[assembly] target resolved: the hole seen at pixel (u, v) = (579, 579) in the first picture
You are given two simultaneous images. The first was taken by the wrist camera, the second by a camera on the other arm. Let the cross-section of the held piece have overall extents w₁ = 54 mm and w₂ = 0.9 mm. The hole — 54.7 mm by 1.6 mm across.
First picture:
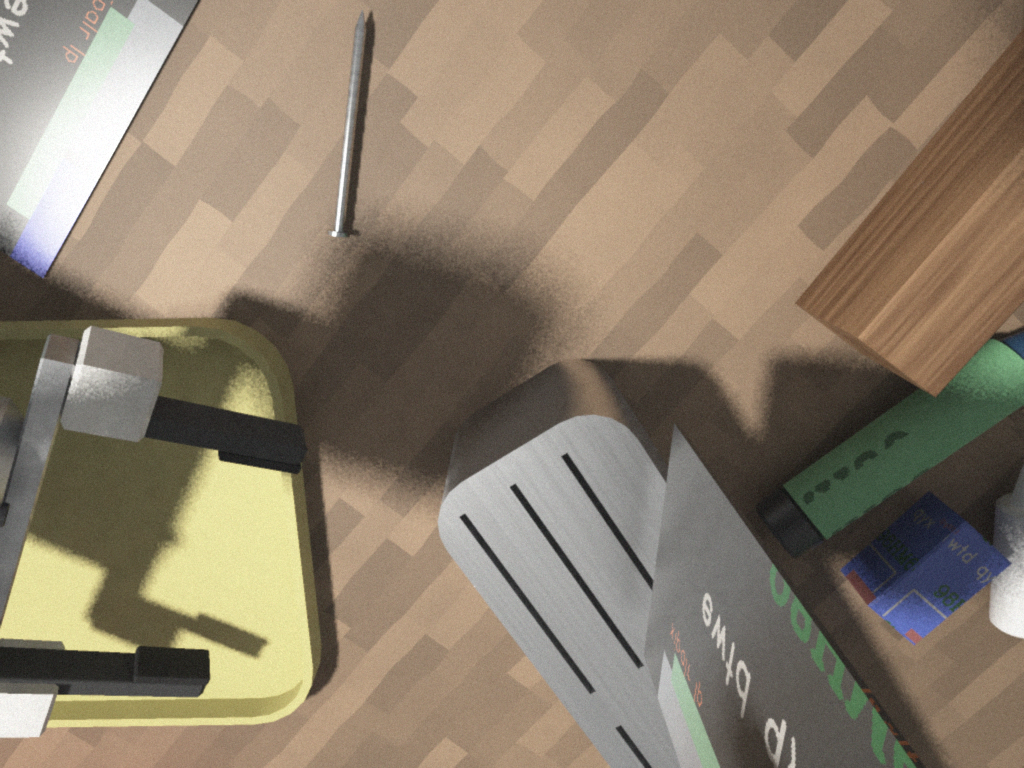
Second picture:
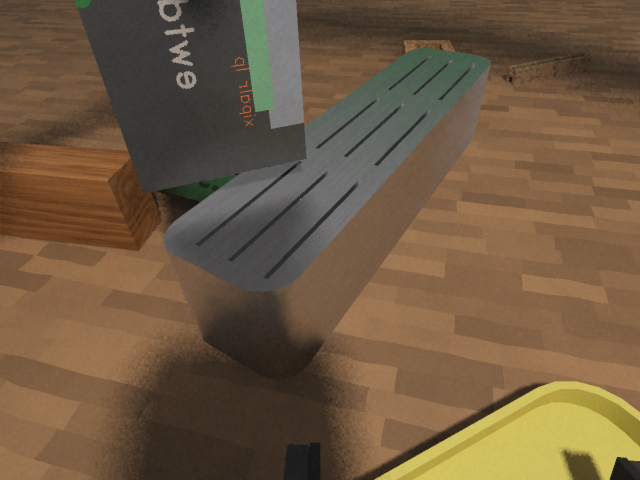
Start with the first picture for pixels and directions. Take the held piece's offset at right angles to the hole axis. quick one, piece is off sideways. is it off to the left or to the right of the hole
to the right

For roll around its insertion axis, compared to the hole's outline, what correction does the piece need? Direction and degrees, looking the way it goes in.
Counterclockwise 36°

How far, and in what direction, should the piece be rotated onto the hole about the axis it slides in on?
36 degrees counterclockwise

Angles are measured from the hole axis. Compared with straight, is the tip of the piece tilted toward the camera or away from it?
The tip is tilted 2° toward the camera.

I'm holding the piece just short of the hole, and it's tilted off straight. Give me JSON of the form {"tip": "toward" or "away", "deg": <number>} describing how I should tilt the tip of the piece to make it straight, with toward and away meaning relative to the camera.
{"tip": "away", "deg": 2}

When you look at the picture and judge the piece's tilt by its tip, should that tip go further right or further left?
The tip should go further right.

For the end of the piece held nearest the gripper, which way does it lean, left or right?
right

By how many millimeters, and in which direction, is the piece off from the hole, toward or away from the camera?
8.9 mm toward the camera

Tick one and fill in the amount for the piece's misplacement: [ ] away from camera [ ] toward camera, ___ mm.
Toward camera, 8.9 mm
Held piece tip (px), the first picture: (660, 545)
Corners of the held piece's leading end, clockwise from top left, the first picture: (673, 429), (677, 429), (648, 649), (644, 649)
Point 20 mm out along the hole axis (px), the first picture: (587, 634)
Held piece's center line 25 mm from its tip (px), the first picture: (693, 617)
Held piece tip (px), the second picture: (228, 175)
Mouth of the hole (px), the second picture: (286, 210)
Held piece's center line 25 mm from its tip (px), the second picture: (213, 99)
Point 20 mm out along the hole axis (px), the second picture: (280, 156)
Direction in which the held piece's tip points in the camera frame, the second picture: [0.04, 0.78, 0.62]
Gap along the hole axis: 8.4 mm
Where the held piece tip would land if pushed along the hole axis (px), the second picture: (233, 196)
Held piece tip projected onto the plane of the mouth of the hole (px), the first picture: (652, 525)
